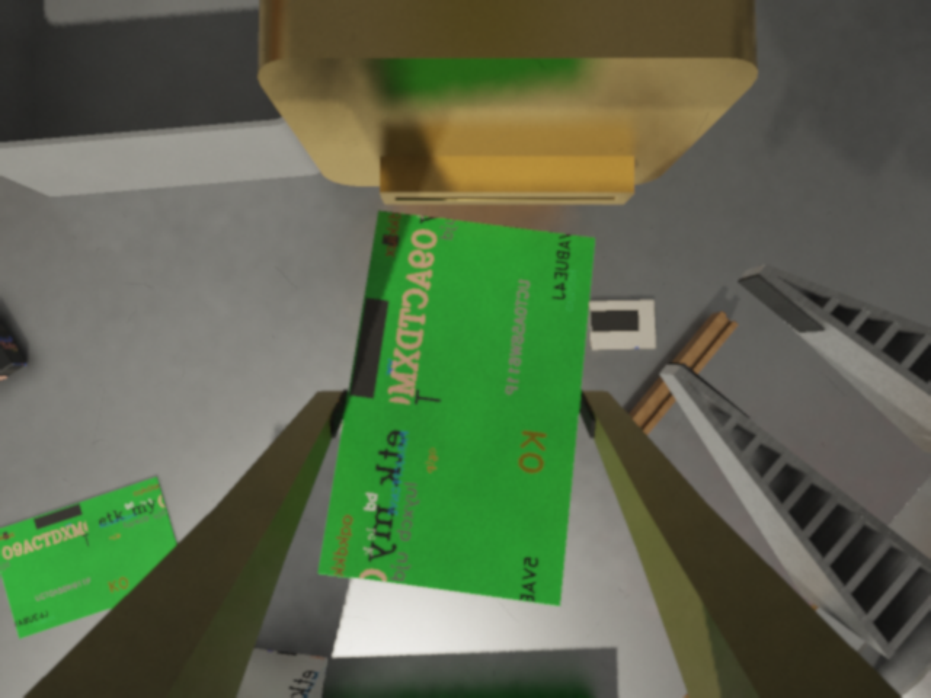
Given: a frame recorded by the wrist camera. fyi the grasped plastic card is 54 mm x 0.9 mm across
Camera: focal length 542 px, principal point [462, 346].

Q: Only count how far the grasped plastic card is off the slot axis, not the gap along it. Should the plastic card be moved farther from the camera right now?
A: Yes

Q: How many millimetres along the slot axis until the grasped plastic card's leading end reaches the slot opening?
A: 6.9 mm

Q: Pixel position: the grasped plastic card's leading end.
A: [486, 224]

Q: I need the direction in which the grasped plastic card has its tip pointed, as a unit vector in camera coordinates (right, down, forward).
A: [0.13, -0.98, 0.17]

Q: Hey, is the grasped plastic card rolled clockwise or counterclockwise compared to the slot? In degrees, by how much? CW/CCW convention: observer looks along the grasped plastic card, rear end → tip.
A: 0.0 degrees

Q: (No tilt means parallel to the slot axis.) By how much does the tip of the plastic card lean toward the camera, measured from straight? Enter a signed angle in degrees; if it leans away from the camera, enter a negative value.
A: -7.0°

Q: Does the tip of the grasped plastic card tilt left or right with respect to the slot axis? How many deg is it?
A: Right, 7.0 degrees

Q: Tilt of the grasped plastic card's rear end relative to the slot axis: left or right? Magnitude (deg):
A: Left, 7.0 degrees

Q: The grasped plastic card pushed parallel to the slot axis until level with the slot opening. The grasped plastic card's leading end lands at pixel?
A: [486, 196]

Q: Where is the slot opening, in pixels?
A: [505, 198]
